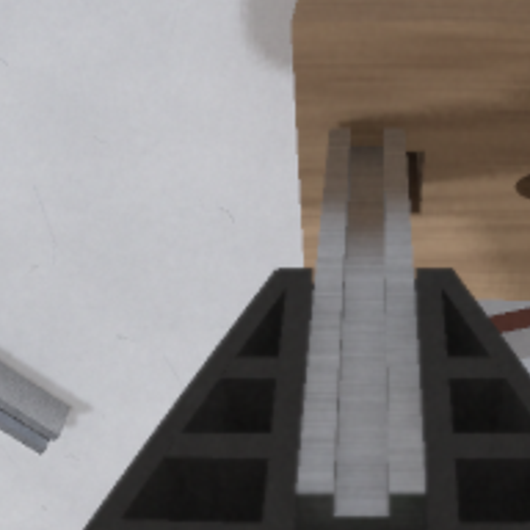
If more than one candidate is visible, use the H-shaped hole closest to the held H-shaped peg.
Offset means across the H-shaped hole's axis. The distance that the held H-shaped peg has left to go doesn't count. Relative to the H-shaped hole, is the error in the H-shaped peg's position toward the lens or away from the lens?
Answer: Toward the lens

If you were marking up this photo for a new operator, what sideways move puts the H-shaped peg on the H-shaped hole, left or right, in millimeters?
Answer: Right, 3.3 mm
